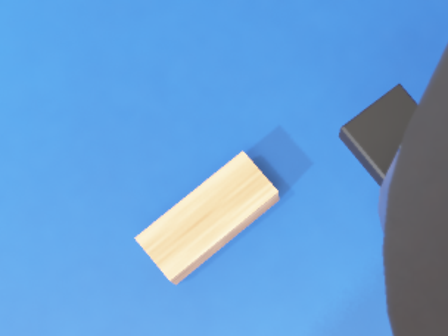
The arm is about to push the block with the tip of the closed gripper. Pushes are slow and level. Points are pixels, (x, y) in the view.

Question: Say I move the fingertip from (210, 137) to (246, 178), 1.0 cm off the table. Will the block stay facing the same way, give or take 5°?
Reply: No.
